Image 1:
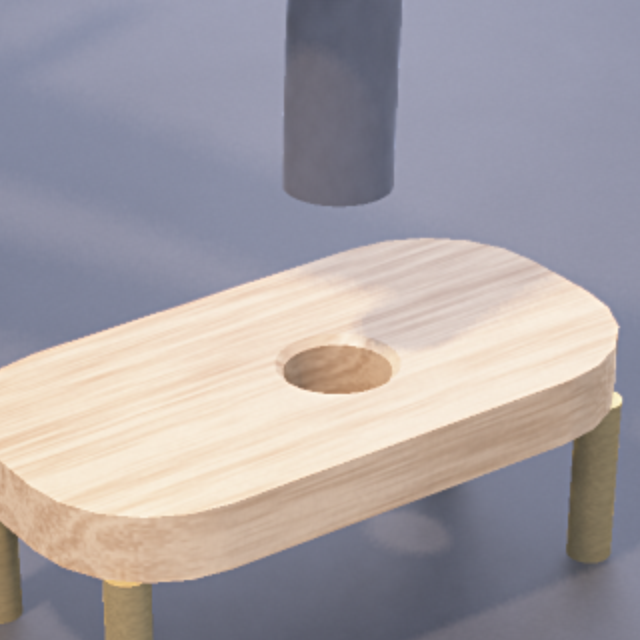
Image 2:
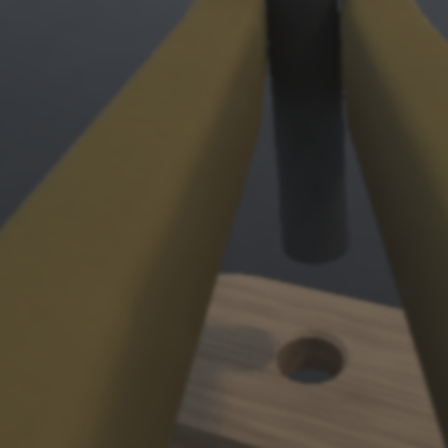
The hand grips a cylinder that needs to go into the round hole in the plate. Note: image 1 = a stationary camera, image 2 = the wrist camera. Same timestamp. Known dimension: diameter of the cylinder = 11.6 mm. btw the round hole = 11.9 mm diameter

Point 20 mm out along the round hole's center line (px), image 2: (309, 254)
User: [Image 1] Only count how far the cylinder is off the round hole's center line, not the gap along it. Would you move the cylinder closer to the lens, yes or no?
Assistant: No
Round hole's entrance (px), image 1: (337, 363)
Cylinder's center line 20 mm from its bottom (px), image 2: (309, 135)
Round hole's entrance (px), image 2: (310, 355)
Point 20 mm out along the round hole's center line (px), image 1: (339, 195)
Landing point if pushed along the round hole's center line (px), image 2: (315, 353)
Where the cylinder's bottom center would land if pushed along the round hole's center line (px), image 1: (335, 368)
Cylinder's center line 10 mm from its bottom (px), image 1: (340, 93)
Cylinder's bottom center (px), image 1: (337, 184)
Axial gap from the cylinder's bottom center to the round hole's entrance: 2.18 cm
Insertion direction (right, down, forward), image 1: [0.07, 0.83, 0.55]
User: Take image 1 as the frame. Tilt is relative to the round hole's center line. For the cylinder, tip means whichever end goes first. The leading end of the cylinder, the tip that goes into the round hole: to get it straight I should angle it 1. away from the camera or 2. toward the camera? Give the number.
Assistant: 1
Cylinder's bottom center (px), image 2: (315, 243)
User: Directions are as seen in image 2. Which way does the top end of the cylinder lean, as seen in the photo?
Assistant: Left
